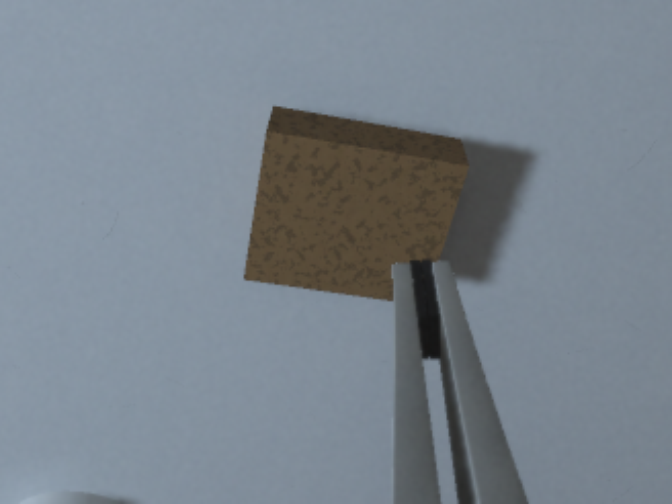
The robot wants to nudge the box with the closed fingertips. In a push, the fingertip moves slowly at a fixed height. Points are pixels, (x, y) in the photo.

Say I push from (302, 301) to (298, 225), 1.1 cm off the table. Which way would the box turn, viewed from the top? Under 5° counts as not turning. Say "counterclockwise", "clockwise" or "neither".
clockwise

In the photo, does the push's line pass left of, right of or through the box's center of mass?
Left of it

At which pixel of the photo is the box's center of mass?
(351, 209)

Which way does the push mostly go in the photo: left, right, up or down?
up
